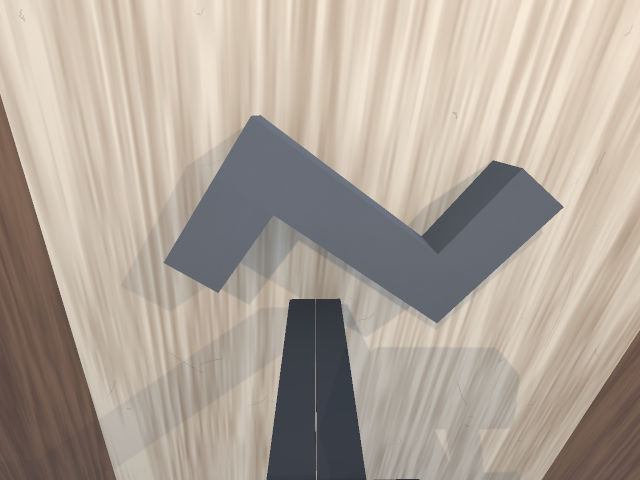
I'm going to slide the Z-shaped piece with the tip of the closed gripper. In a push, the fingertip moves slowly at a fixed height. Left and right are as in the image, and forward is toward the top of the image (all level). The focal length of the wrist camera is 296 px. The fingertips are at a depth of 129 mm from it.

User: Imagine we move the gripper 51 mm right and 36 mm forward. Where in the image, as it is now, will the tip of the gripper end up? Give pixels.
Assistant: (446, 235)

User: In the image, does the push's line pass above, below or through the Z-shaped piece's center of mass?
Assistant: Below it

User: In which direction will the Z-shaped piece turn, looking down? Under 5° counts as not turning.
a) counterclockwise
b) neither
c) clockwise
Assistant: a

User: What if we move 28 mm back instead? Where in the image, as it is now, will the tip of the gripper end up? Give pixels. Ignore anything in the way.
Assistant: (315, 361)
